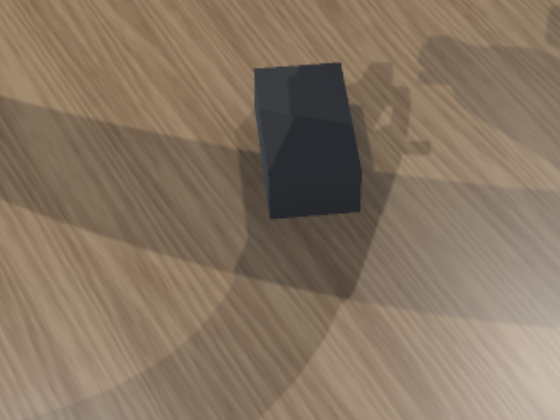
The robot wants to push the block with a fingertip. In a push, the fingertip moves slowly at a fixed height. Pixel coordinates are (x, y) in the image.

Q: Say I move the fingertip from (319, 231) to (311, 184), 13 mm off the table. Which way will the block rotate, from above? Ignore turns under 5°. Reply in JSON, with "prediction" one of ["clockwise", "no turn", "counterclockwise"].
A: {"prediction": "no turn"}
